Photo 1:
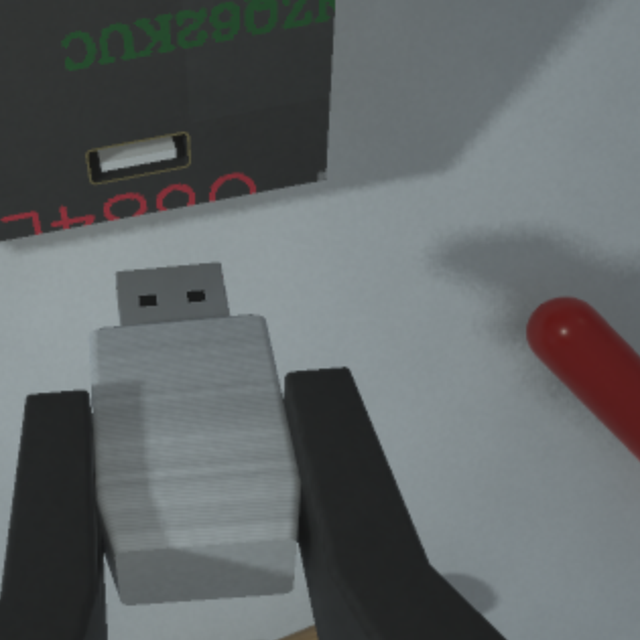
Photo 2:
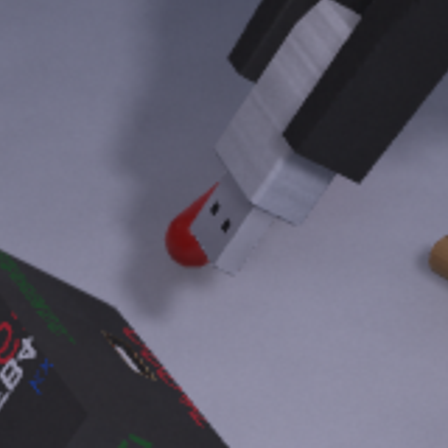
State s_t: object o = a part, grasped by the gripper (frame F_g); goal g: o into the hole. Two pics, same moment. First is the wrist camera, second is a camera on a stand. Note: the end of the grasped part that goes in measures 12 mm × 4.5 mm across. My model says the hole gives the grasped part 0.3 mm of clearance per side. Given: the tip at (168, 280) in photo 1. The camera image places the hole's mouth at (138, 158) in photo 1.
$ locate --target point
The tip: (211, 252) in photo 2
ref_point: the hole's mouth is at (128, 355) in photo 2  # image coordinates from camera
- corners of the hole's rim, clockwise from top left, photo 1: (87, 152), (186, 132), (189, 165), (92, 183)
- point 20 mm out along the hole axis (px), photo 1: (167, 266)
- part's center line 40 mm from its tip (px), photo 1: (205, 570)
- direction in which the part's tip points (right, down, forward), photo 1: [-0.02, -0.72, 0.69]
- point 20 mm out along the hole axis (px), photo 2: (200, 249)
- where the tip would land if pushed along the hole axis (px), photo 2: (137, 360)
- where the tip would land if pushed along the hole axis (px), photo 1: (139, 170)
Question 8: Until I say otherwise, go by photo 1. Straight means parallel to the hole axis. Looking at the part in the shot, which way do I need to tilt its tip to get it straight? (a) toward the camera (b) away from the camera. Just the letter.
a
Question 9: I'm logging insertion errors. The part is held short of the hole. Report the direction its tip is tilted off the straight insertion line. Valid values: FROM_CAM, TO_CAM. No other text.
FROM_CAM
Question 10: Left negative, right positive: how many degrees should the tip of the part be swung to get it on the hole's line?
-5°
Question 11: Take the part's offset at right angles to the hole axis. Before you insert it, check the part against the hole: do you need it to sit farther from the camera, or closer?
Closer
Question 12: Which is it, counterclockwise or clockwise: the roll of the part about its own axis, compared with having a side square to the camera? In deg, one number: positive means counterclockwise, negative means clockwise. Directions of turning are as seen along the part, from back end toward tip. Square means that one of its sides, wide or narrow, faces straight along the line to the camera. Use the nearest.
-3
